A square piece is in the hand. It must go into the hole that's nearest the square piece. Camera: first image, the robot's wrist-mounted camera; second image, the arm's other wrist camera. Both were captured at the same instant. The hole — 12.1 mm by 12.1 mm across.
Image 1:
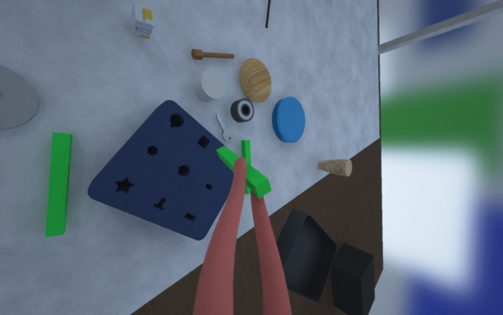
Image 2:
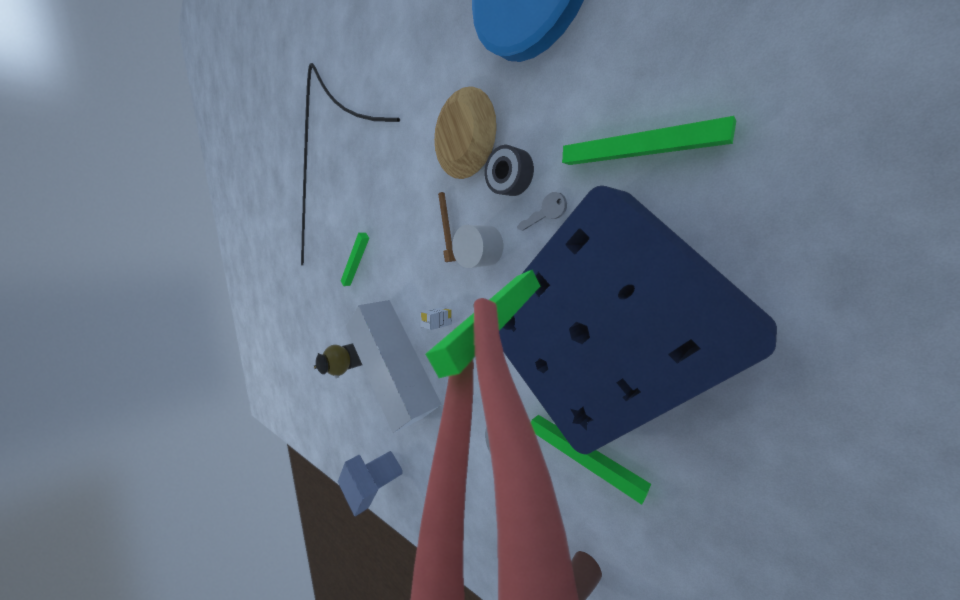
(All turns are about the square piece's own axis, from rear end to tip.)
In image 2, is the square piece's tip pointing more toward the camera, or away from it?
away
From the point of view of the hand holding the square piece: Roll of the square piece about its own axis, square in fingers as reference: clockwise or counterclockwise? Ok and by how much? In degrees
clockwise, 25°
